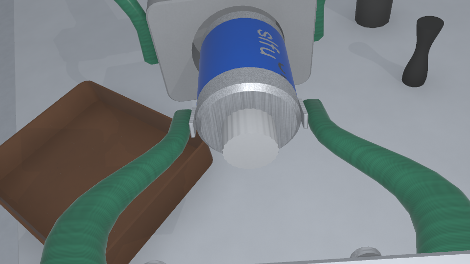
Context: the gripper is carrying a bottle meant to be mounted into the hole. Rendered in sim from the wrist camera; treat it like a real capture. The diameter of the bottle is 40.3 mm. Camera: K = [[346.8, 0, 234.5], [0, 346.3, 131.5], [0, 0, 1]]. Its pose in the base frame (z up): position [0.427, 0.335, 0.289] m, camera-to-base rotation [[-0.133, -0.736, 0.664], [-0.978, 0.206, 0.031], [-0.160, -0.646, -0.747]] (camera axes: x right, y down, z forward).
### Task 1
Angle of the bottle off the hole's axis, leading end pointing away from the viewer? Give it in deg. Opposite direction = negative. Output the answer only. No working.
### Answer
-1
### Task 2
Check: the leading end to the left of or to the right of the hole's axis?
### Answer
right
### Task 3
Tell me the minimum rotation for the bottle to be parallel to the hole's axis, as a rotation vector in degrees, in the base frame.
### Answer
[0, 1, 6]
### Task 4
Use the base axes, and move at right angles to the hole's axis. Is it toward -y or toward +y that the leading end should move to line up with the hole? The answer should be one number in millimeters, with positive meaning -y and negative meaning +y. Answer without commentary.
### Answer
-1.9
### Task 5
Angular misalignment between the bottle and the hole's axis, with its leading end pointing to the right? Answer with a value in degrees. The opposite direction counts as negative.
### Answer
+6
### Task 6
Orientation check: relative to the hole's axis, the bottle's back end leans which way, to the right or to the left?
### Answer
left
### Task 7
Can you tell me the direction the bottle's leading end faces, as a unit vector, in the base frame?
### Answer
[0.99, -0.10, -0.04]
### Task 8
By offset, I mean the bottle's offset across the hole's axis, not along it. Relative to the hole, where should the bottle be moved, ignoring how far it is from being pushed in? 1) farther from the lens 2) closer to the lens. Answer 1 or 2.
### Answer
1
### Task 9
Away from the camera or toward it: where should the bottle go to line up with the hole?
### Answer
Away from it
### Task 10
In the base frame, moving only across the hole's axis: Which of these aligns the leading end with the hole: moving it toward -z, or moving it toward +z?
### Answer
-z
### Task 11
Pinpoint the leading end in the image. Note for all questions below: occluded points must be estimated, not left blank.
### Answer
(242, 47)
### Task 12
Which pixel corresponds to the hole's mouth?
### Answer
(238, 50)
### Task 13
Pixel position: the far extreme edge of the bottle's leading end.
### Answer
(249, 76)
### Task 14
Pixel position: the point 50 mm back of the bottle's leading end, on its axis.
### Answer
(248, 120)
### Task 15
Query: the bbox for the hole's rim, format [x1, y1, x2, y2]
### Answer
[191, 5, 284, 88]
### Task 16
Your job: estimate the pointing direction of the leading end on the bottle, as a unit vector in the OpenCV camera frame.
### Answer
[-0.03, -0.73, 0.68]
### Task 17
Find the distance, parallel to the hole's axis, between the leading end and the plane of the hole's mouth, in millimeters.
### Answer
2.0 mm
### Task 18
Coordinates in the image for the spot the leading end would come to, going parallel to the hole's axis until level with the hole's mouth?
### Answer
(241, 45)
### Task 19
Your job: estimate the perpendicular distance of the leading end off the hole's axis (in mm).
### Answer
3.2 mm
